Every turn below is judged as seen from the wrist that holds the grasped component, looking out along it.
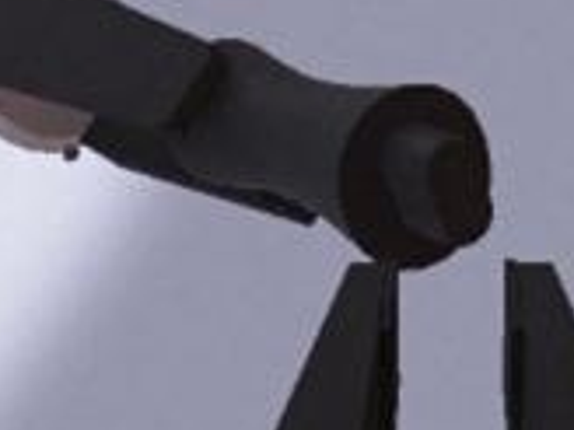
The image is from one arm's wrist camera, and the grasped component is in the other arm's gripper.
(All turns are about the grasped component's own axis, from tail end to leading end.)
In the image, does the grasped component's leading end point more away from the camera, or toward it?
toward

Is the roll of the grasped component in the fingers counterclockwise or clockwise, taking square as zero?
counterclockwise
